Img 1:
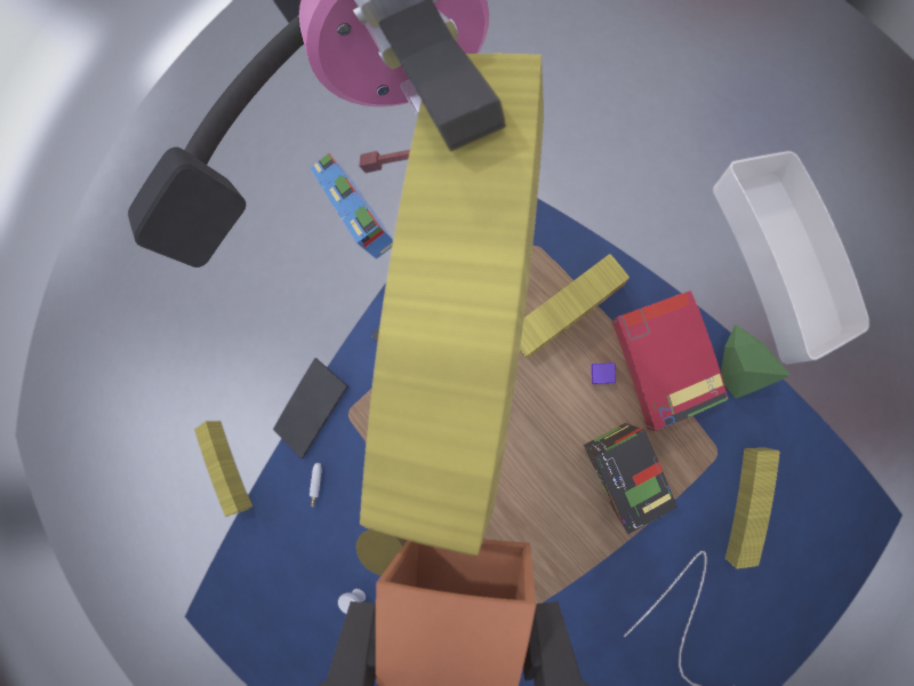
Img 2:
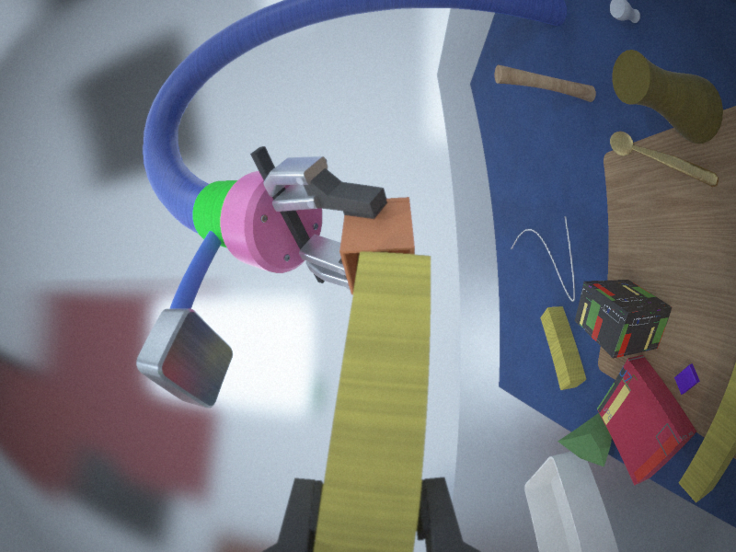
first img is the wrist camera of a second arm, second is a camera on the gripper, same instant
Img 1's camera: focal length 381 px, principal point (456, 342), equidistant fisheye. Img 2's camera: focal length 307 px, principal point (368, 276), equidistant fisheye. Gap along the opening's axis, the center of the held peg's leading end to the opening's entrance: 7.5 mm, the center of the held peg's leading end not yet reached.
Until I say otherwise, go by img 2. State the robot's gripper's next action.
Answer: Swing the held peg's rear end 5 degrees right and 4 degrees closer to the camera, pivoting on its tip. Twist it 4 degrees counterclockwise, as seen from its rear end. Shift the held peg 6.9 mm left and 10.3 mm farther from the camera. Then guide it straight in.
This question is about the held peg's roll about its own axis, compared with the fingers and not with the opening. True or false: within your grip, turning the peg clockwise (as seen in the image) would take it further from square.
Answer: False
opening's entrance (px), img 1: (464, 562)
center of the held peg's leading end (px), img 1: (433, 520)
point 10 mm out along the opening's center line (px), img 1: (468, 526)
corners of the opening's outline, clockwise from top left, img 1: (419, 532), (523, 544), (526, 599), (388, 580)
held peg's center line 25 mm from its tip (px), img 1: (445, 430)
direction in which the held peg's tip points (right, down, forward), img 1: [-0.14, 0.99, 0.01]
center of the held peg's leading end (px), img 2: (395, 271)
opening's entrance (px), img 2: (380, 273)
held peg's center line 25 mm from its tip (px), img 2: (390, 323)
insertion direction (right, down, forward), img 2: [0.03, -0.78, 0.62]
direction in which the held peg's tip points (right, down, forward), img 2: [0.12, -0.82, 0.56]
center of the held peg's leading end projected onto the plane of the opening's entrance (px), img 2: (394, 259)
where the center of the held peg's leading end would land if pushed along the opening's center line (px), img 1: (431, 545)
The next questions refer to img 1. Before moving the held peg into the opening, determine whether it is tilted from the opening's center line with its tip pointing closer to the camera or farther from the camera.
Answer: farther
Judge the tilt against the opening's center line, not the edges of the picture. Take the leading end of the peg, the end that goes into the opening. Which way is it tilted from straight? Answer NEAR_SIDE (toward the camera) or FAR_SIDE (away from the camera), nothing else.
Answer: FAR_SIDE
